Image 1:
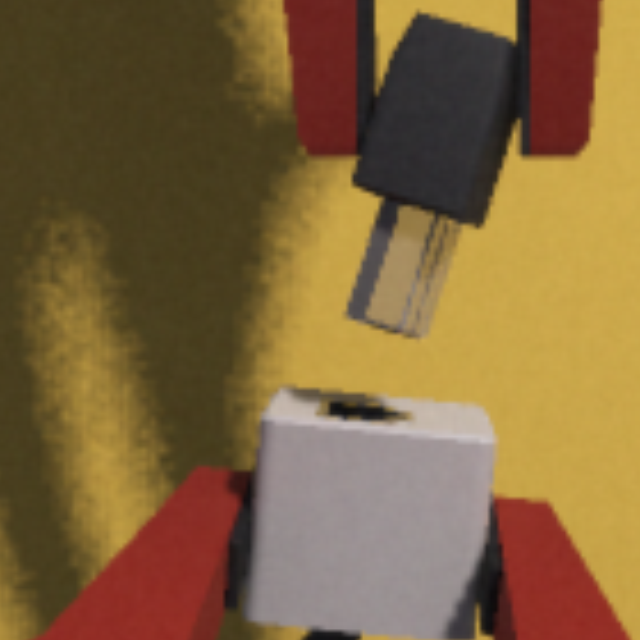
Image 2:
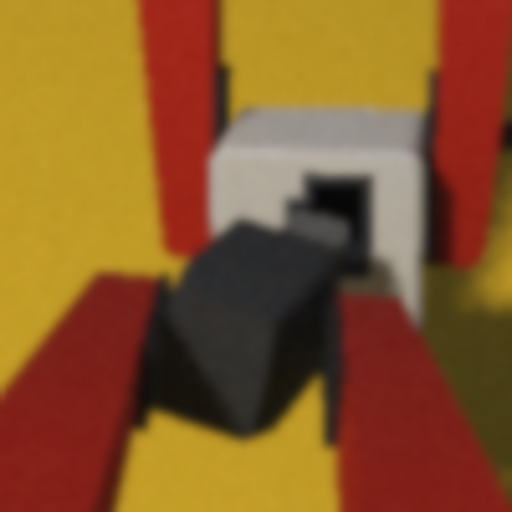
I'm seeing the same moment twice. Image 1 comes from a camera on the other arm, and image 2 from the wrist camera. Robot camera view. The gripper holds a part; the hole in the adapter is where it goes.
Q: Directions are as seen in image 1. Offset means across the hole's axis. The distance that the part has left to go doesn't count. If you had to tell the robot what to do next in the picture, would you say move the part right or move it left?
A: I'd say move it left.

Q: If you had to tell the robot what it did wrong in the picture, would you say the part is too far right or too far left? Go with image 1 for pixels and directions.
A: I'd say it's too far right.

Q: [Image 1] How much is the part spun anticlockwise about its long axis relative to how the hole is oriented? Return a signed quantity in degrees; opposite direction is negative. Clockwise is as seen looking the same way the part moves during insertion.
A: -12.1

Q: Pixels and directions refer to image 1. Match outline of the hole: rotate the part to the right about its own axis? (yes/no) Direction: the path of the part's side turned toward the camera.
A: yes

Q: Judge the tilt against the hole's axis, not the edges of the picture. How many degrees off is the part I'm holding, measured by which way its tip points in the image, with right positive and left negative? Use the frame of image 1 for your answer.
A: -12.2°

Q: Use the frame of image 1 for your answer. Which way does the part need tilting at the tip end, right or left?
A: Right

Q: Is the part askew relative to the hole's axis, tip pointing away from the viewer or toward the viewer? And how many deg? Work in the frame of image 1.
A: 1.3 degrees toward
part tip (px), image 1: (380, 325)
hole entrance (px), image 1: (356, 412)
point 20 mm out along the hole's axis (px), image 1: (372, 247)
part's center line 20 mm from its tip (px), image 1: (430, 168)
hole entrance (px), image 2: (337, 226)
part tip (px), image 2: (315, 257)
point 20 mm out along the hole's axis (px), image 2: (323, 274)
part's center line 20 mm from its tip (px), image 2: (263, 313)
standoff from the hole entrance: 11 mm
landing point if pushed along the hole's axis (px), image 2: (323, 232)
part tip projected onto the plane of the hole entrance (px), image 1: (371, 412)
